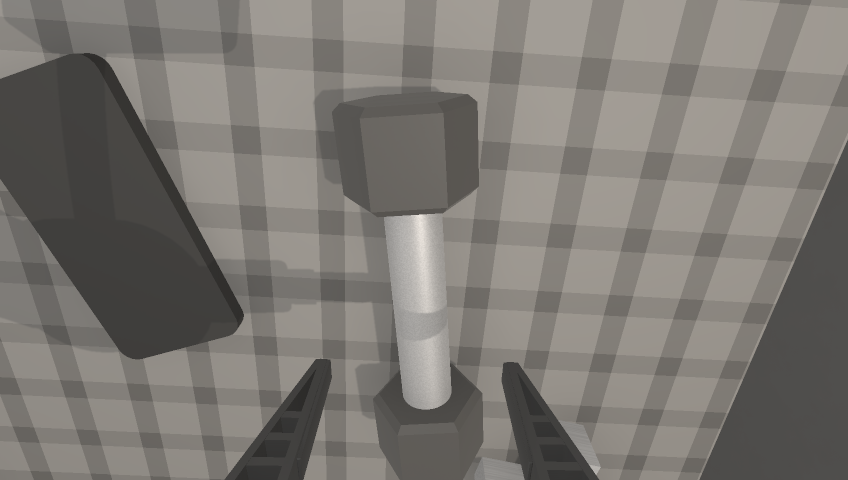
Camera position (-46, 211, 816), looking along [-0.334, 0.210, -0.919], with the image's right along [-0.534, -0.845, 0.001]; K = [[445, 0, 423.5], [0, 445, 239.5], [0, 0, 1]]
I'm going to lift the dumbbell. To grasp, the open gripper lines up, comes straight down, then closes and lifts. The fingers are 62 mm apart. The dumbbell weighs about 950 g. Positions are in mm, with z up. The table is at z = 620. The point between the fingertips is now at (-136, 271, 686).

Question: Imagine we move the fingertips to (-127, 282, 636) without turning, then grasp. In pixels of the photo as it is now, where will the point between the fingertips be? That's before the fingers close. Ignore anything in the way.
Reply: (388, 296)

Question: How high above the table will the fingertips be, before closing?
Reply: 16 mm

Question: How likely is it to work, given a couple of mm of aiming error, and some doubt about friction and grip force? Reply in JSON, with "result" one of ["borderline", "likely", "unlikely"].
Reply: {"result": "likely"}

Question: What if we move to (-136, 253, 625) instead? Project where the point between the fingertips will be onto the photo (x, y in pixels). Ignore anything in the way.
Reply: (450, 269)

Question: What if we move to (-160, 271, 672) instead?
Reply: (449, 388)
